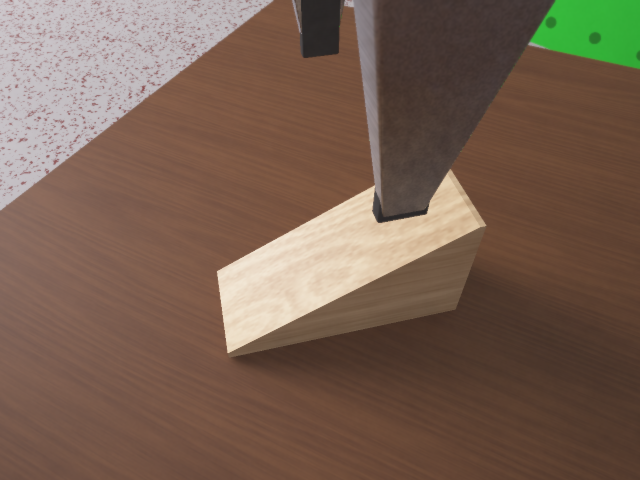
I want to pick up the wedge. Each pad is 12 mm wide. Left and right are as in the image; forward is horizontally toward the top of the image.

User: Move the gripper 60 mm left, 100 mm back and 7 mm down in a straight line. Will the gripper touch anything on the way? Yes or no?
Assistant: No
